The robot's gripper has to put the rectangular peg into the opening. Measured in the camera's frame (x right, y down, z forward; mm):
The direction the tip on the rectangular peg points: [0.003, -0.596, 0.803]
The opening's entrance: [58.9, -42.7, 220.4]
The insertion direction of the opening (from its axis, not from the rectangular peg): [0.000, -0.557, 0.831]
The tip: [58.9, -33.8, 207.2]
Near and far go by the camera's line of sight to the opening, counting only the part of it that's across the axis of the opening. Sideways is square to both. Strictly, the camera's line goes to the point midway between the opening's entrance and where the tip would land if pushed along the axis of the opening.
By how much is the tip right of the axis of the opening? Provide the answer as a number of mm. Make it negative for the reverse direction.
-0.1

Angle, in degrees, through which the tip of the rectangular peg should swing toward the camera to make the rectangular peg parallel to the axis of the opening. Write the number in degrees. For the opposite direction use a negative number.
-2

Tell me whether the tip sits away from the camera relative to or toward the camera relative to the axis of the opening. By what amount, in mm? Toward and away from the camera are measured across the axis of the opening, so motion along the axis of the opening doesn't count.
0.0 mm

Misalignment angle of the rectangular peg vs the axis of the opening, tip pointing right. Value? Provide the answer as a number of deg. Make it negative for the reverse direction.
+2
